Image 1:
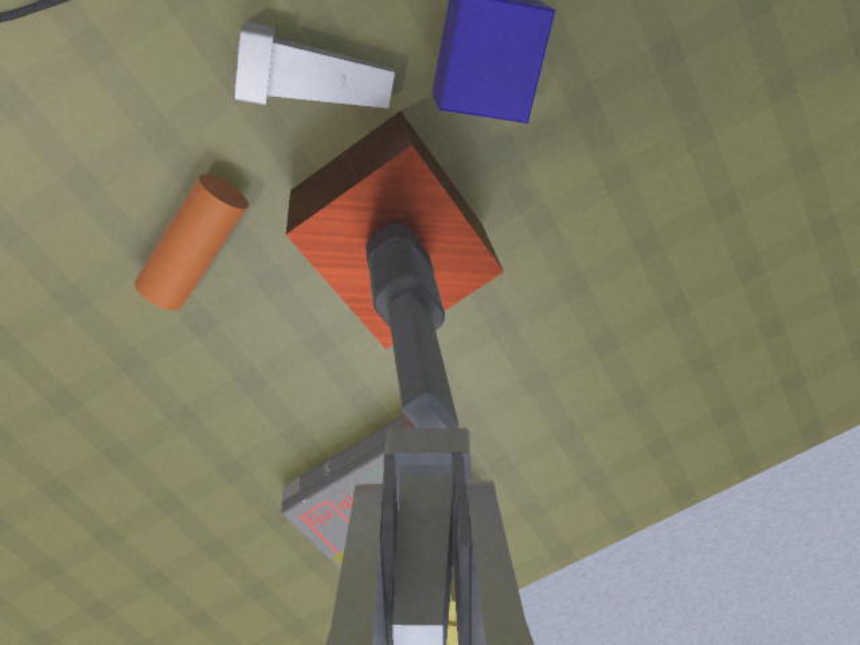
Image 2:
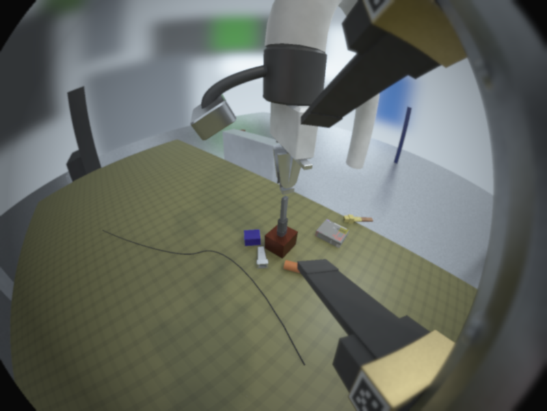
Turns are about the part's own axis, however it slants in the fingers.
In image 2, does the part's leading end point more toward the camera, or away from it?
away

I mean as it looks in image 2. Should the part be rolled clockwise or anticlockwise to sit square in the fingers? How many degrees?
0 degrees

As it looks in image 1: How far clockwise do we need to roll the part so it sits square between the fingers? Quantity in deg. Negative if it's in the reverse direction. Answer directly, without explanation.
0
